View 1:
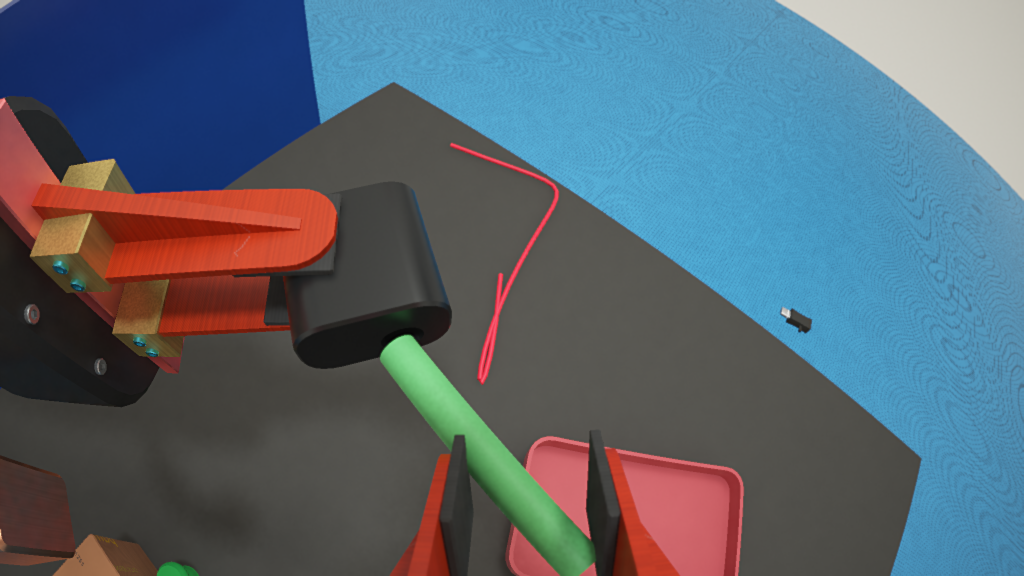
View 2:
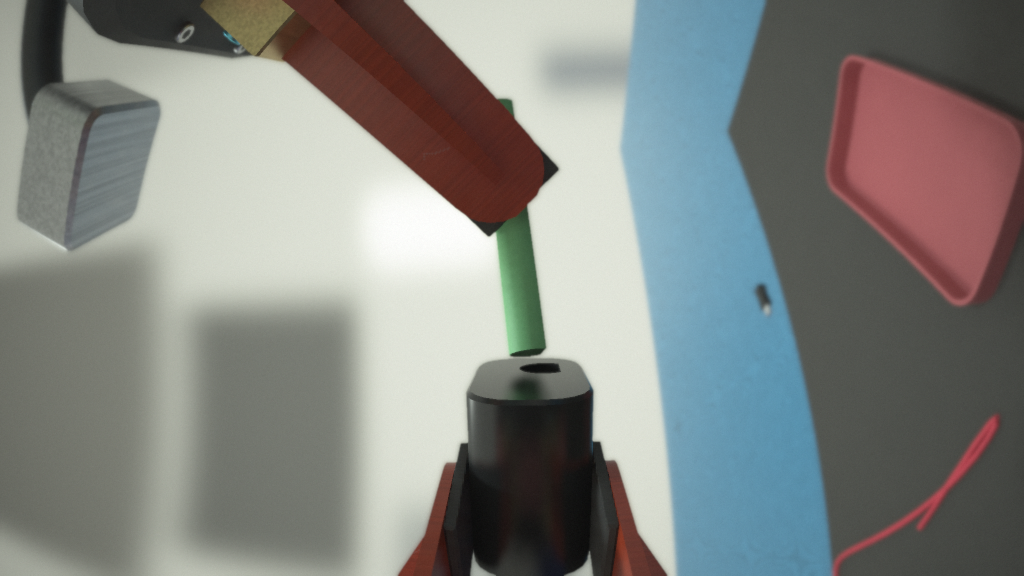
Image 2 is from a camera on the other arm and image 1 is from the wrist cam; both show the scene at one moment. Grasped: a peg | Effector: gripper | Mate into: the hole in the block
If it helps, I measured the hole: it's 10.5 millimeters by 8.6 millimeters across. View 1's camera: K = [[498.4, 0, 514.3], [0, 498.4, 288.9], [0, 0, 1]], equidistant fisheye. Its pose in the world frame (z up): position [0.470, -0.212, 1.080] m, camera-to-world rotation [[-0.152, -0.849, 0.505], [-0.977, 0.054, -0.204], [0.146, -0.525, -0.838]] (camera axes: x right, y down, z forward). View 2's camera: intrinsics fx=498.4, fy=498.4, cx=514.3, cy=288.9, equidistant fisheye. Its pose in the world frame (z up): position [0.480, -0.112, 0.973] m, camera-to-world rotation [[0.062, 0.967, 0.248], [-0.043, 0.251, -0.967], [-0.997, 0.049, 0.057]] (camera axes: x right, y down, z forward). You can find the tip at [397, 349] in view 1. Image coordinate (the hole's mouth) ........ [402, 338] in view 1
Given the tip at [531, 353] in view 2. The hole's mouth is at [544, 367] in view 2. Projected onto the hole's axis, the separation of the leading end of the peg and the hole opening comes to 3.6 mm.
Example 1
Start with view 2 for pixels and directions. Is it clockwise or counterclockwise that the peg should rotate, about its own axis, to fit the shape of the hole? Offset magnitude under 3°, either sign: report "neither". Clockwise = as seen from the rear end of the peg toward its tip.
clockwise
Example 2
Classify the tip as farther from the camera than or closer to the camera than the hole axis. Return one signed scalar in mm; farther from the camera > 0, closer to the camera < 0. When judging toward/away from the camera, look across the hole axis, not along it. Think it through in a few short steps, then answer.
View 2: tip at [531, 353], hole at [544, 367]
View 1: tip at [397, 349], hole at [402, 338]
Let g be the gap along the axis, d the offset away from view 2's camera, and s the offset to the right in view 2
s ≈ -2.7 mm
In view 2 it looks 3.1 mm out along the axis: 0.98 g + 0.21 d = 3.1
In view 1 it looks -1.9 mm across the axis (right is positive): 1.0 d - 0.06 s = -1.9
Solving: g = 3.6 mm, d = -2.1 mm
=> -2.1
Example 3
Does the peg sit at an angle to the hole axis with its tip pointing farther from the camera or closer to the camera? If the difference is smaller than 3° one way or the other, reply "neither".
closer
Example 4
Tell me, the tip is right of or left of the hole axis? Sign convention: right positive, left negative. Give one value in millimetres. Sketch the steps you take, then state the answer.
Tip at [531, 353], hole at [544, 367]
Gap along the axis ≈ 3.6 mm
Pushed straight in, it lands at [531, 370]
Its miss has a component of 12.9 px left
Scale that way ≈ 4.77 px/mm
Offset = 12.9 / 4.77 = 2.7 mm
=> -2.7
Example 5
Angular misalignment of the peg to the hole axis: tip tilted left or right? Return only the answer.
right
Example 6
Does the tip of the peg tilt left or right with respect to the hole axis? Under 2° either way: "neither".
right
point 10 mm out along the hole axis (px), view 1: [413, 377]
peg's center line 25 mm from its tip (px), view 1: [464, 433]
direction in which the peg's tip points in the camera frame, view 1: [-0.65, -0.65, 0.39]
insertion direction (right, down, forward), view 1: [-0.33, -0.84, 0.43]
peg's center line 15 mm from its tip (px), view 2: [522, 284]
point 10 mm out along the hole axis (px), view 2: [543, 321]
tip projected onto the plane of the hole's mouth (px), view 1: [393, 335]
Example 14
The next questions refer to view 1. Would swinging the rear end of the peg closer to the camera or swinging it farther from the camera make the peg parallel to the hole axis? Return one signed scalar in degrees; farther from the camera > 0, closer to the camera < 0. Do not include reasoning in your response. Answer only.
6
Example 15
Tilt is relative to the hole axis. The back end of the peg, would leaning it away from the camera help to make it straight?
Yes
